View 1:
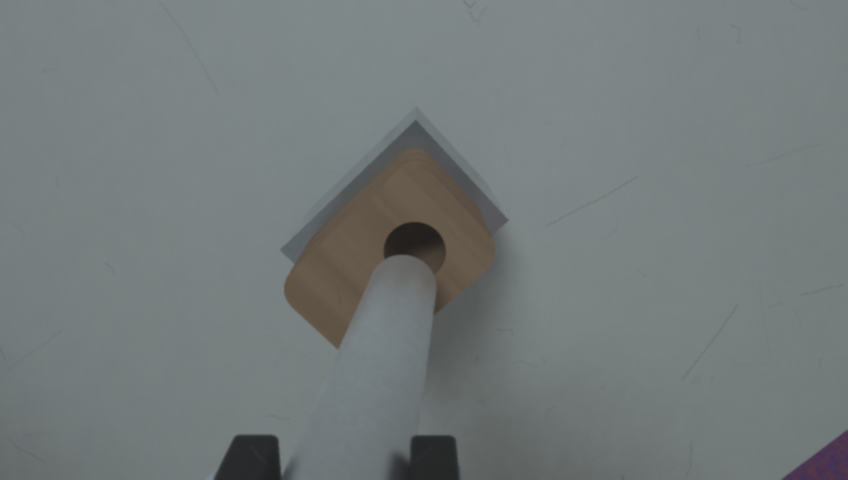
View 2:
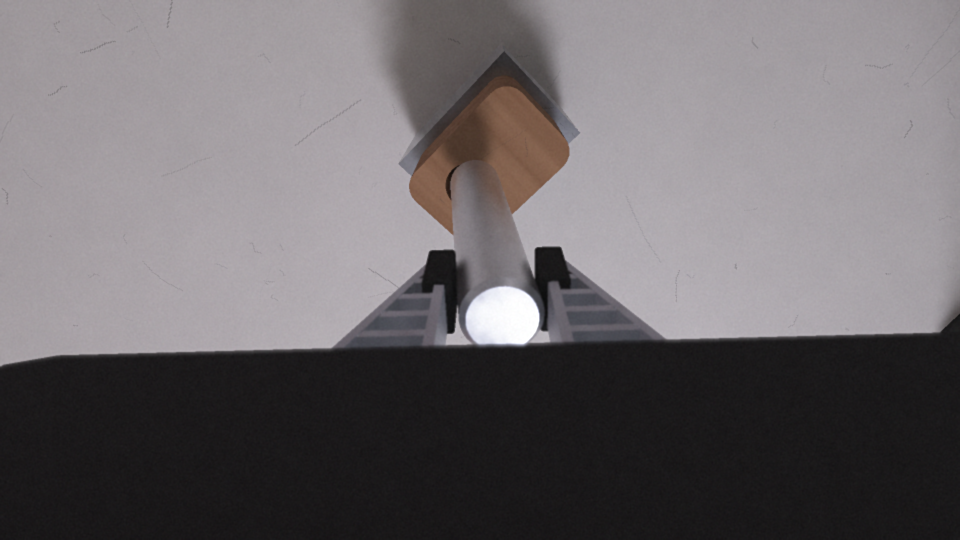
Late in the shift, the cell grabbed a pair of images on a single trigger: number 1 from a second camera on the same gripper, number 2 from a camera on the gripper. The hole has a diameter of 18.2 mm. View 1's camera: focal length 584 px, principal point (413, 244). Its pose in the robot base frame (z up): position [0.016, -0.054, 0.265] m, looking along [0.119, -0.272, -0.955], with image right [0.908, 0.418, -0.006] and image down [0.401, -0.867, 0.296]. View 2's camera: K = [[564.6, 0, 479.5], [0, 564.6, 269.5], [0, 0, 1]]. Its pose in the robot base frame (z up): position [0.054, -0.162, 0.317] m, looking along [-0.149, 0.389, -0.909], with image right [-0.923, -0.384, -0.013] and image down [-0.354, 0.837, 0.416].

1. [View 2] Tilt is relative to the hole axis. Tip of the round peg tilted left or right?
Left

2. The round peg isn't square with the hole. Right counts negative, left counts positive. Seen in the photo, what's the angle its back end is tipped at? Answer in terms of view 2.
-4°

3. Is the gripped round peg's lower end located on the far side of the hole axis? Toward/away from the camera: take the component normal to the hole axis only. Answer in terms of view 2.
No

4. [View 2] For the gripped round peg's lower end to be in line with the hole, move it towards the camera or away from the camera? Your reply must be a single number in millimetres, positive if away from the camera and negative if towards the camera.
+5.2
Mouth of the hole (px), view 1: (414, 252)
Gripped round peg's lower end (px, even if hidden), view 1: (403, 284)
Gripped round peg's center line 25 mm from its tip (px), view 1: (393, 323)
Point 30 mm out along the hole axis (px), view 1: (414, 290)
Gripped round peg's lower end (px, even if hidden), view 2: (474, 183)
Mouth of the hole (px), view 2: (468, 186)
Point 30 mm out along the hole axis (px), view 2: (466, 210)
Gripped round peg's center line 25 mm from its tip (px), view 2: (479, 204)
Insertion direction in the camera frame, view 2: [0.01, -0.42, 0.91]
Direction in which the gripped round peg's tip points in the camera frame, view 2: [-0.06, -0.42, 0.91]
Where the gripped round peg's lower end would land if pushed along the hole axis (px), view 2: (475, 173)
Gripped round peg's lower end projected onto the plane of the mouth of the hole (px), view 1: (404, 267)

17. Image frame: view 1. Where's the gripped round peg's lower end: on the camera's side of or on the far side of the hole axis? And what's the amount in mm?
5.0 mm to the far side

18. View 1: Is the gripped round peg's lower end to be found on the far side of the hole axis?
Yes
